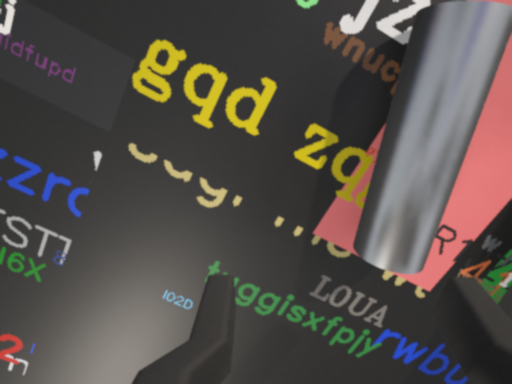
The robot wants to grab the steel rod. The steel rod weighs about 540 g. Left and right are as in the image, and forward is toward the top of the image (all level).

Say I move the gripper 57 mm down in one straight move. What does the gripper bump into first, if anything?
The steel rod
